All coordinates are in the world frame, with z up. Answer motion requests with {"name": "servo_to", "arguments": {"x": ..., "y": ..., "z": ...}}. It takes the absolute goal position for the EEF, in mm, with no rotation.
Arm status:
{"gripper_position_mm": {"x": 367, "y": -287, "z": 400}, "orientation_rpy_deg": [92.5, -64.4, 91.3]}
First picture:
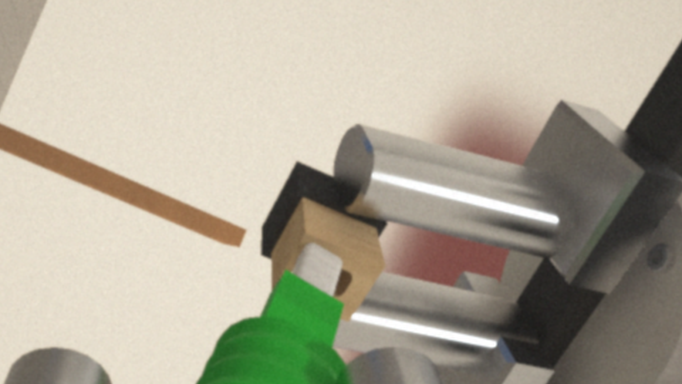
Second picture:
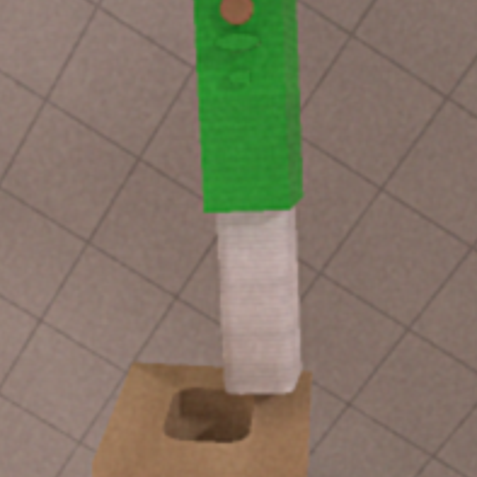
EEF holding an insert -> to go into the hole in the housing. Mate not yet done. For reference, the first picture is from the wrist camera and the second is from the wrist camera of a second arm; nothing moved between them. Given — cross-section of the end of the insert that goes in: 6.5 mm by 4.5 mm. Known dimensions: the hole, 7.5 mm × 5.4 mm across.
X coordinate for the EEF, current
367
